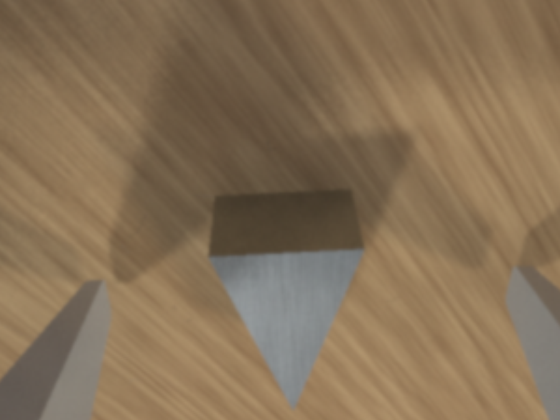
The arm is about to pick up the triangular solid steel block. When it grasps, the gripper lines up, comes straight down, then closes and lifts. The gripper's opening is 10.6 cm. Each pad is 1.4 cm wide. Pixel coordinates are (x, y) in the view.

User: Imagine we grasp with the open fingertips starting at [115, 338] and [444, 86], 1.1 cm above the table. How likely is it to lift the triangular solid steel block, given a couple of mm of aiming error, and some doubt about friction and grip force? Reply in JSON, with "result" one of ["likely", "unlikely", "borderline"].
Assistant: {"result": "borderline"}
